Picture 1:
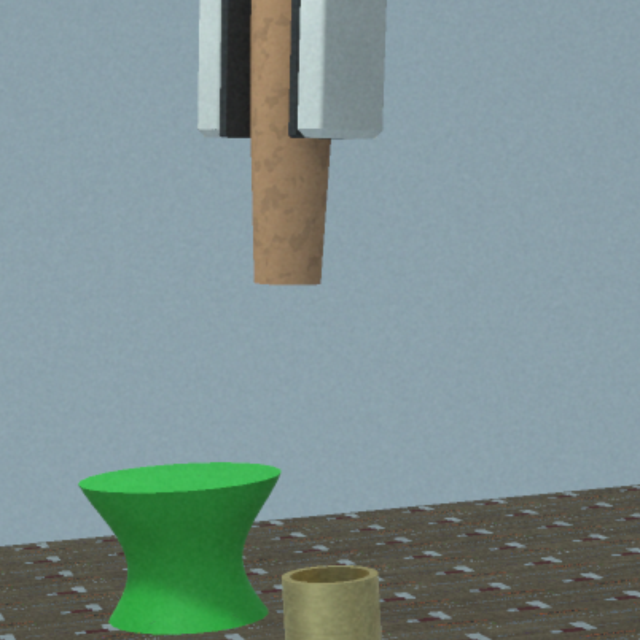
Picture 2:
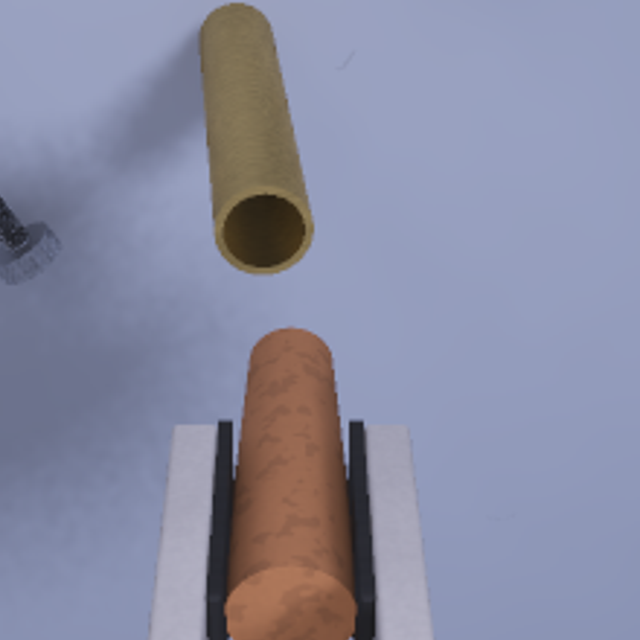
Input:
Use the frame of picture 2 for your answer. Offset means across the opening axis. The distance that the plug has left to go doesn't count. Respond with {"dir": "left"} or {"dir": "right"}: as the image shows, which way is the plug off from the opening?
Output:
{"dir": "right"}
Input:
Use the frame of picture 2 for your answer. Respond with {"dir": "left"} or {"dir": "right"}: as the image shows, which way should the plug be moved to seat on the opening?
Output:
{"dir": "left"}
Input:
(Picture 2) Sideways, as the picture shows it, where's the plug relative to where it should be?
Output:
Too far right
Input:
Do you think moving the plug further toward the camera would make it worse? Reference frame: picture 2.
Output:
Yes
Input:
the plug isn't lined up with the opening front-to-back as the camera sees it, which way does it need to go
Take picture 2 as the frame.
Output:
back, away from the camera
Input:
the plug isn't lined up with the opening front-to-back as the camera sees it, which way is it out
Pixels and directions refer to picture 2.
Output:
forward, toward the camera
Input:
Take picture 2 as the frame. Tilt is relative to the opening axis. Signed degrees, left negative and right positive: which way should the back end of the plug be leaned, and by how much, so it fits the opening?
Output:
+5°
